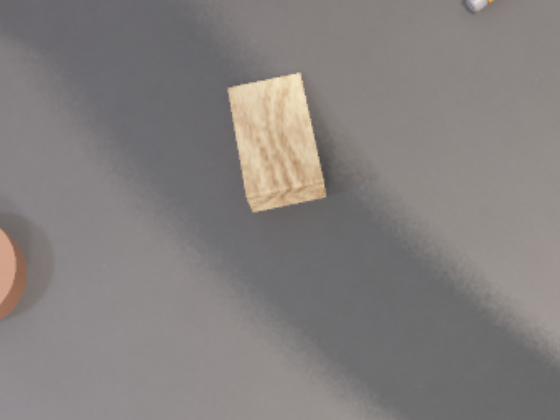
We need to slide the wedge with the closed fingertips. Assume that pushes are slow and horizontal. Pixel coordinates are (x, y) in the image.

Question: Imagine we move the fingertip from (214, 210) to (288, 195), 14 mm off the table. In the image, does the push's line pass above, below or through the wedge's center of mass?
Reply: Below it

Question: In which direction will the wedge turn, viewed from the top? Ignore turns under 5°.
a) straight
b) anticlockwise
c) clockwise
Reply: b
